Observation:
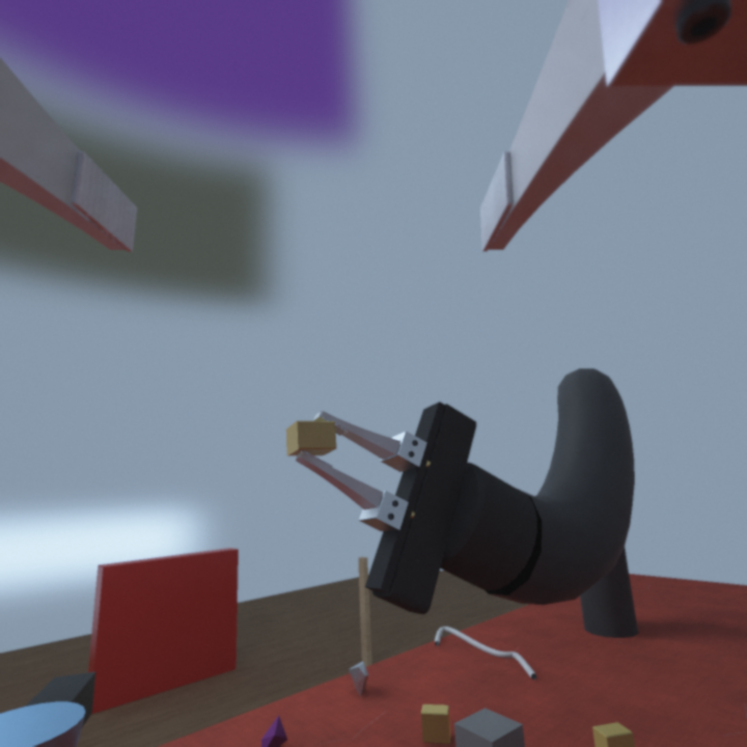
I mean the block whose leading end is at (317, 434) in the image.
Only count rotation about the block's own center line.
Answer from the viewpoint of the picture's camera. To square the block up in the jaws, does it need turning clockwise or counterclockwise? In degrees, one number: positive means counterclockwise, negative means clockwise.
-28
